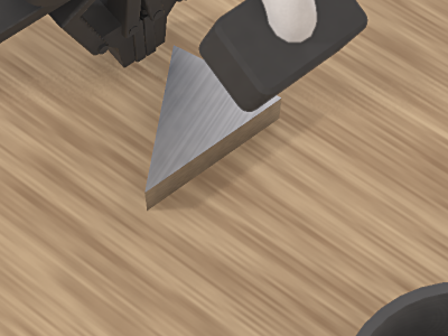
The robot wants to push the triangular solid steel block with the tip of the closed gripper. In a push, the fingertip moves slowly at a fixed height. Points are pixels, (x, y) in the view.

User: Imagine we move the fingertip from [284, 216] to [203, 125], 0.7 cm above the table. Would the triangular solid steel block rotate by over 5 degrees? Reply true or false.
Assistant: false
